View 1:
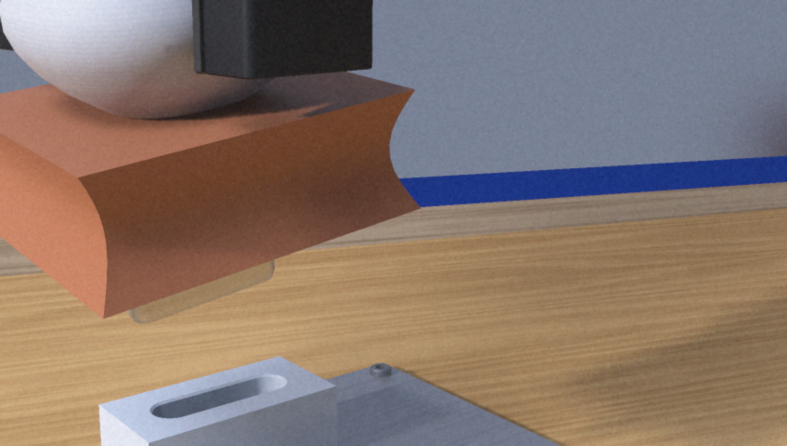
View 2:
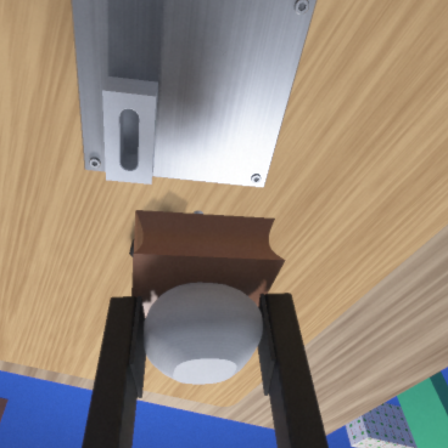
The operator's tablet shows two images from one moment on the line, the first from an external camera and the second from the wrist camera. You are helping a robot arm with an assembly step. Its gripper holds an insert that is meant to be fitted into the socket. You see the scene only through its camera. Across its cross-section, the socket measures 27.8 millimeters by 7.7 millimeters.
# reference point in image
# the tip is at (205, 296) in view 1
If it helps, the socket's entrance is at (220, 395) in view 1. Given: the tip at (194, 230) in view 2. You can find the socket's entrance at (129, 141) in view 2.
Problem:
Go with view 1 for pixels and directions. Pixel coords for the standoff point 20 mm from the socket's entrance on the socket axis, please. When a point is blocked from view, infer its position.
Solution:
(217, 295)
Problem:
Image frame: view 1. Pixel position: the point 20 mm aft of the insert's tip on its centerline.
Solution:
(187, 171)
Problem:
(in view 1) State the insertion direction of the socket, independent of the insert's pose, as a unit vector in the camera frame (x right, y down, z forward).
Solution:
[-0.01, 0.97, 0.24]
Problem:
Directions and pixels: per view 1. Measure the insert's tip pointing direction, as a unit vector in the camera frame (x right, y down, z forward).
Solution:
[0.05, 0.93, 0.37]
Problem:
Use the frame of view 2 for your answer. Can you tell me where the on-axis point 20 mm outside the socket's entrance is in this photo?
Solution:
(122, 167)
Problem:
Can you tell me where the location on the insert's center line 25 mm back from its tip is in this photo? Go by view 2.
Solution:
(198, 284)
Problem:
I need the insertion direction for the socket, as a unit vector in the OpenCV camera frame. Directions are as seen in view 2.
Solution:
[-0.01, -0.68, 0.74]
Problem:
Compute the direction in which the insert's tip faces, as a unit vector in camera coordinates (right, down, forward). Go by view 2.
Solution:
[-0.06, -0.78, 0.62]
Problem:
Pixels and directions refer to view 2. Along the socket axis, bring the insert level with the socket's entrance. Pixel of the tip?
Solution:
(193, 185)
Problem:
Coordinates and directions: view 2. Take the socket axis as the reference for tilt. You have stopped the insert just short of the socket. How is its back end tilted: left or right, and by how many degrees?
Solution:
Right, 4°
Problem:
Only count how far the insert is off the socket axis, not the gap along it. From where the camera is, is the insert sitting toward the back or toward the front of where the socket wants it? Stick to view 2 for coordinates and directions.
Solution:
back
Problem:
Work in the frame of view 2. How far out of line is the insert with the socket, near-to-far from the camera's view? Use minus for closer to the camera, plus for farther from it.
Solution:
+18 mm
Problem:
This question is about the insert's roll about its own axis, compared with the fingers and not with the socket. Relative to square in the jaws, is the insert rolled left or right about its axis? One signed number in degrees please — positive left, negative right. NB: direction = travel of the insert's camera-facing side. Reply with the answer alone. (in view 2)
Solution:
-10
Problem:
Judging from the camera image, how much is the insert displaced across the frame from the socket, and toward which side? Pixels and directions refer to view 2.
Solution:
30 mm toward the right
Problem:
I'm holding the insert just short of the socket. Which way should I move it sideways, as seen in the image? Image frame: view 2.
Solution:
Left.
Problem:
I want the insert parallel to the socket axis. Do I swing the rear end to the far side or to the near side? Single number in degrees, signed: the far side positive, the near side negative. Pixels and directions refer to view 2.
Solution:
-8
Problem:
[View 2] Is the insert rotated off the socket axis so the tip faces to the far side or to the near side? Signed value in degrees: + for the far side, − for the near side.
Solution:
-8
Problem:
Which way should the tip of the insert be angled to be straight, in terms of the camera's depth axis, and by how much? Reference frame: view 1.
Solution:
Toward the camera, 7°
